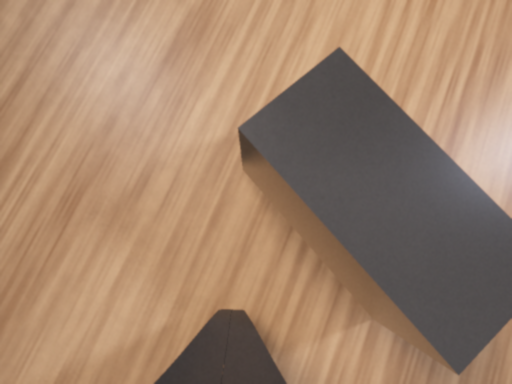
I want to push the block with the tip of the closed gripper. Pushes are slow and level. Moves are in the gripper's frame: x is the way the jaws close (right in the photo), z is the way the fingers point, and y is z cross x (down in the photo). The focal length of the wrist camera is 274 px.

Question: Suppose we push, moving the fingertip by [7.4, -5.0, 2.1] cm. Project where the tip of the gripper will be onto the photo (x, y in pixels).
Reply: [360, 216]

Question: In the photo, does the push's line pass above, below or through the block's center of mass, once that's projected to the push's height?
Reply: Below it

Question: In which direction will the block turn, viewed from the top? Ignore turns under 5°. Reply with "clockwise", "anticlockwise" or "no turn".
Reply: anticlockwise

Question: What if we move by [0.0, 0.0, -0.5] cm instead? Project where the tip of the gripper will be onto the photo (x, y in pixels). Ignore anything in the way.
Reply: [230, 318]

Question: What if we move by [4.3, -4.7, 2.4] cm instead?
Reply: [305, 219]

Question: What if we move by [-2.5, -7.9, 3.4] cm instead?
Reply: [194, 161]
